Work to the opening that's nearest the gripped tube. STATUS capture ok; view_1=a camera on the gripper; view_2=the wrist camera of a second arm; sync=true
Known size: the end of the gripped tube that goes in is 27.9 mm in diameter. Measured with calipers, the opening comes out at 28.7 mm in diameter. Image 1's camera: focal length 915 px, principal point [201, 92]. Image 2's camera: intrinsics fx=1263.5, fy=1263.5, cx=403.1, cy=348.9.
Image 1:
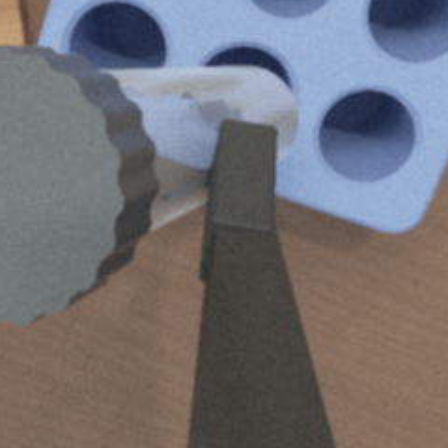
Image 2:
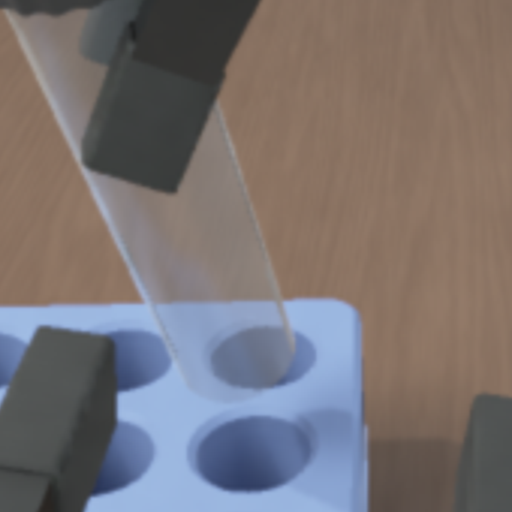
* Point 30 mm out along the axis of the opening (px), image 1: [246, 124]
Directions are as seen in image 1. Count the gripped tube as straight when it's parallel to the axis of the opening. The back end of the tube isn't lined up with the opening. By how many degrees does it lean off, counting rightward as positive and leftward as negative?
-15°
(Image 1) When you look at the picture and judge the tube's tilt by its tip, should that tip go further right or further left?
The tip should go further left.
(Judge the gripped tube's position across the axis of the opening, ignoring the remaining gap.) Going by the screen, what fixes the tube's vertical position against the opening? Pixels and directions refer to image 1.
Bring it lower
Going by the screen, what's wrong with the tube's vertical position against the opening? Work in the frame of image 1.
It's high
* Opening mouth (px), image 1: [243, 95]
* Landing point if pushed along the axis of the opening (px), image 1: [243, 91]
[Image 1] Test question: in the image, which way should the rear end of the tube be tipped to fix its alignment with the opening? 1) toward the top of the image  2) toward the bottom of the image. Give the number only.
2
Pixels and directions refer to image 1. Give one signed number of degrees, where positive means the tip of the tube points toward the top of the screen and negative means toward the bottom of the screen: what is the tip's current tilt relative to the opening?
-12
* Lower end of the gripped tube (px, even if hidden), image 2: [236, 353]
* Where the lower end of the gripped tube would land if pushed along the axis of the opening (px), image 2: [248, 448]
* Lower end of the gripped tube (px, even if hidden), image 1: [246, 119]
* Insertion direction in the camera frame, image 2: [0.01, 0.79, 0.61]
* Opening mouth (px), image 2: [252, 447]
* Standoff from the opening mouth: 29.4 mm
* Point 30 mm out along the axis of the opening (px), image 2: [241, 350]
